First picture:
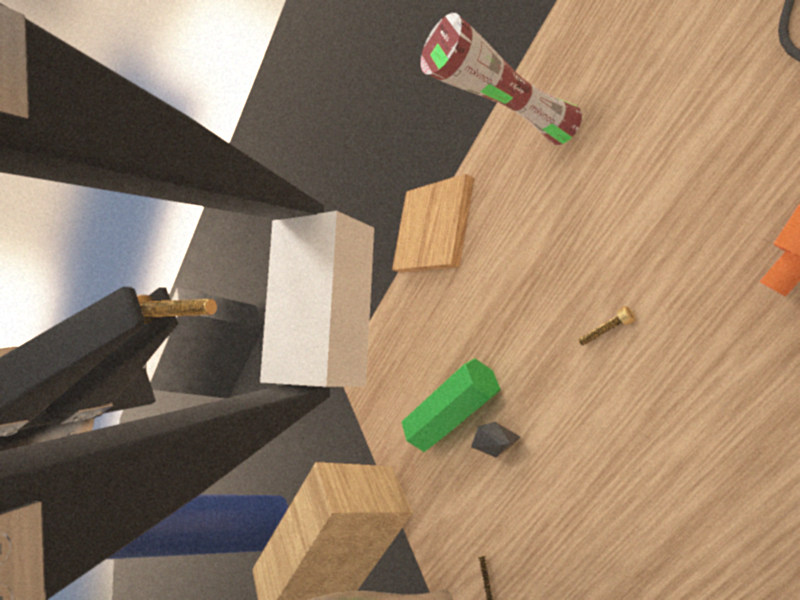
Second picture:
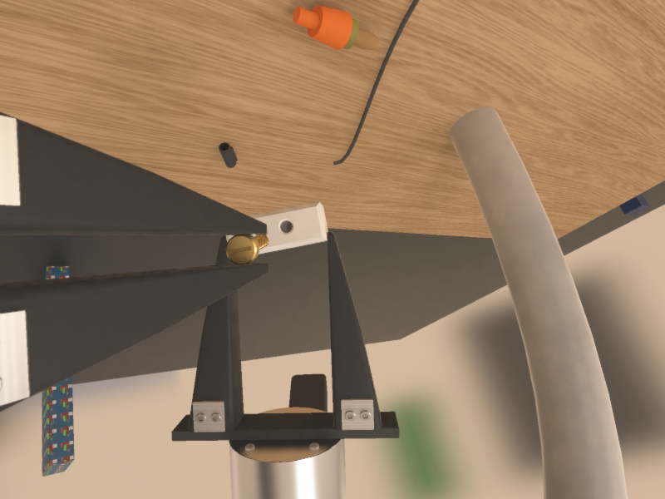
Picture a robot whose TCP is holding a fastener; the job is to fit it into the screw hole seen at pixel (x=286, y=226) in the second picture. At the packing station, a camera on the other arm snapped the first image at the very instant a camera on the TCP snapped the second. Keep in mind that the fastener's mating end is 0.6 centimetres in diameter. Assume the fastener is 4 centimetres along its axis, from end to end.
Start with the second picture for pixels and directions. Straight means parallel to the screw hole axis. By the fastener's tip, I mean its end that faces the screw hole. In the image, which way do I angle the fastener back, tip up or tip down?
Tip down
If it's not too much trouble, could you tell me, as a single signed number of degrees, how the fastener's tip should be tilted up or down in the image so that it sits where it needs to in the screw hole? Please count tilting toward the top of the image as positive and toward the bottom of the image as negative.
-5°
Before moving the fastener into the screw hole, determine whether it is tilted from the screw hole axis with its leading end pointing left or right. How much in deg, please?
0°
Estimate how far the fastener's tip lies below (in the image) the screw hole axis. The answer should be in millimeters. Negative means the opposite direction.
7.6
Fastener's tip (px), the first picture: [211, 306]
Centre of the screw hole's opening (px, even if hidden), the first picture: [286, 285]
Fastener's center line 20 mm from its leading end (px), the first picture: [171, 308]
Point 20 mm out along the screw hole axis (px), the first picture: [245, 288]
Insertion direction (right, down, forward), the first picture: [0.86, -0.03, -0.51]
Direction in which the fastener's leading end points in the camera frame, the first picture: [0.90, -0.03, -0.43]
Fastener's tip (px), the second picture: [262, 240]
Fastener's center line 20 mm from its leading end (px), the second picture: [252, 244]
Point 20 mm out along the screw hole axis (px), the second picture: [279, 224]
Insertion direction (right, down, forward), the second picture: [0.05, -0.01, 1.00]
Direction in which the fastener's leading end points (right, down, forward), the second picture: [0.04, -0.10, 0.99]
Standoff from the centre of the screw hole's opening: 29.7 mm
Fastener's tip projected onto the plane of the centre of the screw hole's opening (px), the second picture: [274, 241]
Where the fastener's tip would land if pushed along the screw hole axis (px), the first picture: [271, 304]
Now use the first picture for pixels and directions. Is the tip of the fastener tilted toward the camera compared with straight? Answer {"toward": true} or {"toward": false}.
{"toward": false}
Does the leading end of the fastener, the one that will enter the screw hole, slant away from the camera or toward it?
away
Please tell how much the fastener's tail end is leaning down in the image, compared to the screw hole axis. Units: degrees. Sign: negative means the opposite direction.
0
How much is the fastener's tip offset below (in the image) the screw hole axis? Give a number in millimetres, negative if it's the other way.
6.1
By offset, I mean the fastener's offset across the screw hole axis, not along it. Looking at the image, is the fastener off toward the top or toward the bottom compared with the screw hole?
It's off toward the bottom of the image.
